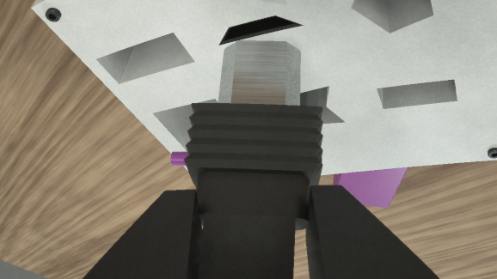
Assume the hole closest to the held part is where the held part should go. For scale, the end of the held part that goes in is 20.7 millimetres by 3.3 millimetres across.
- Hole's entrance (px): x=255, y=28
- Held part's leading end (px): x=262, y=44
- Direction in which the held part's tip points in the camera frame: [0.06, -0.96, 0.26]
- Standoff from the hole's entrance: 7.1 mm
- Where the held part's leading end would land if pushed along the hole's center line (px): x=265, y=27
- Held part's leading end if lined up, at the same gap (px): x=252, y=45

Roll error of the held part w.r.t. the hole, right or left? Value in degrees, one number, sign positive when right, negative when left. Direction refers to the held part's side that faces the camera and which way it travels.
+23

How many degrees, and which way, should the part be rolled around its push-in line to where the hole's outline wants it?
23° counterclockwise.

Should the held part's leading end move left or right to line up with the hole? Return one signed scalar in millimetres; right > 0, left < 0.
-2.6

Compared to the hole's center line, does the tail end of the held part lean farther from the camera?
Yes

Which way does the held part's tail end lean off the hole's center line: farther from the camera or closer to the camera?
Farther

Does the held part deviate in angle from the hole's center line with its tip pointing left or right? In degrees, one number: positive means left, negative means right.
+6

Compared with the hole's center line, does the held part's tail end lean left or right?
Right
